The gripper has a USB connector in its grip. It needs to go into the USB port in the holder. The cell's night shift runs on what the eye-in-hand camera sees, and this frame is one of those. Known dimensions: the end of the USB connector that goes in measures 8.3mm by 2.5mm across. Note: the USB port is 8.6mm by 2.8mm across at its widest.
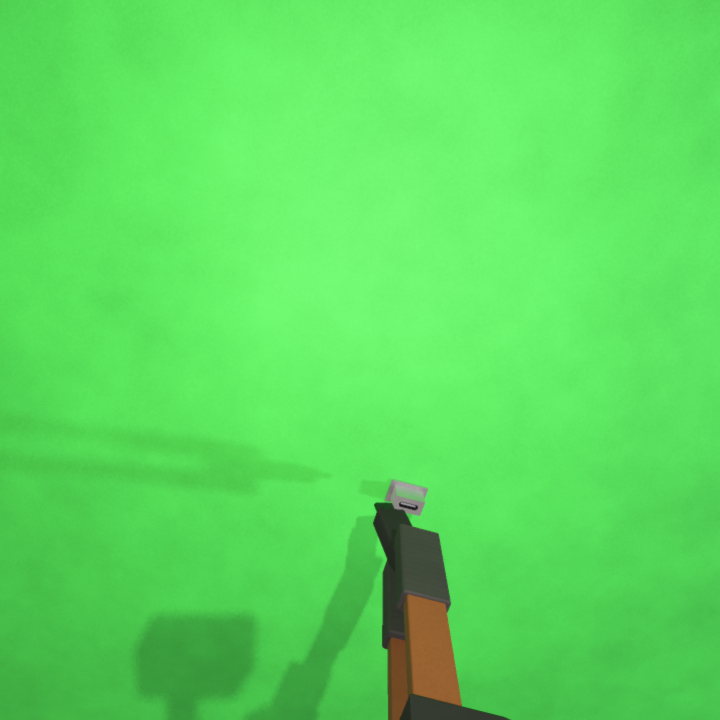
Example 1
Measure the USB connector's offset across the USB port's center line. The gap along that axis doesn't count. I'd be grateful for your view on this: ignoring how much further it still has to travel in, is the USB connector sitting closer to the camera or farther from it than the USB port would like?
closer
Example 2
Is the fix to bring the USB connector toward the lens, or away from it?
Away from the lens, 8 mm.
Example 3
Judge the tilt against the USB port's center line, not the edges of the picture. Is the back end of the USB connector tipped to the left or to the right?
right
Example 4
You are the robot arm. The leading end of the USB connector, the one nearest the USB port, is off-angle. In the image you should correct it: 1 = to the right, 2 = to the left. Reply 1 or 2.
1
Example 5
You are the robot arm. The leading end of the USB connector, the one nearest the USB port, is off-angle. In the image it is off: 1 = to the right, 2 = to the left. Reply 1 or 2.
2
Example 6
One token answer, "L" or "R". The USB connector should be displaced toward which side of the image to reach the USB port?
R
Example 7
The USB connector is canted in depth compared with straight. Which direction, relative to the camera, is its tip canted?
Toward the camera
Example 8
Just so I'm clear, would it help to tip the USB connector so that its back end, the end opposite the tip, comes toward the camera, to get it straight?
Yes
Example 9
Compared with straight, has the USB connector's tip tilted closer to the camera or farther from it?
Closer to the camera.
